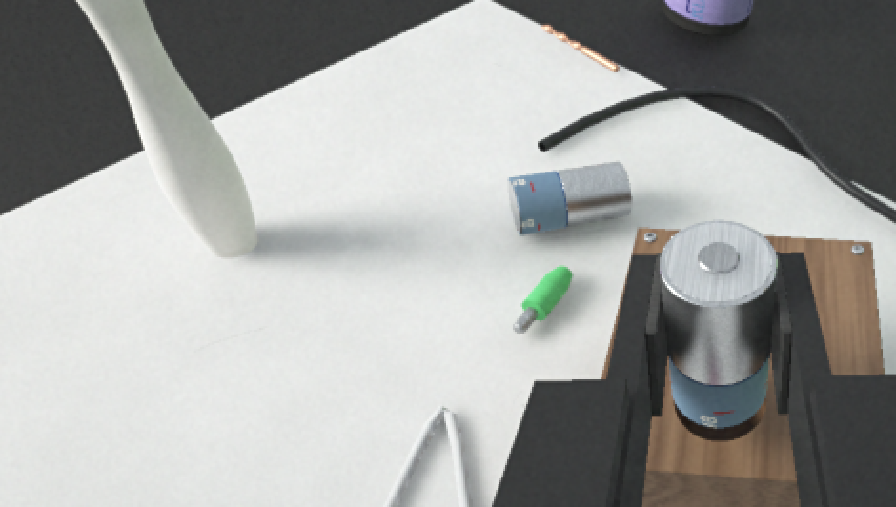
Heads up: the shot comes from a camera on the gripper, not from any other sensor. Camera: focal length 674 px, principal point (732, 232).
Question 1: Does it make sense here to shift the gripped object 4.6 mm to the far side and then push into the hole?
Yes. It's already straight, so go ahead.
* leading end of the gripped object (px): (719, 384)
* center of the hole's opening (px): (720, 398)
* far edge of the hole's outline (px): (720, 359)
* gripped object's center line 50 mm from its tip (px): (718, 260)
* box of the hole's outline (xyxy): [673, 359, 766, 441]
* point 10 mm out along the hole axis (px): (720, 379)
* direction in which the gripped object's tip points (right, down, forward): [-0.01, 0.71, 0.71]
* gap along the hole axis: 14.9 mm
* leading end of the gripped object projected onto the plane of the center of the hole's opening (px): (719, 412)
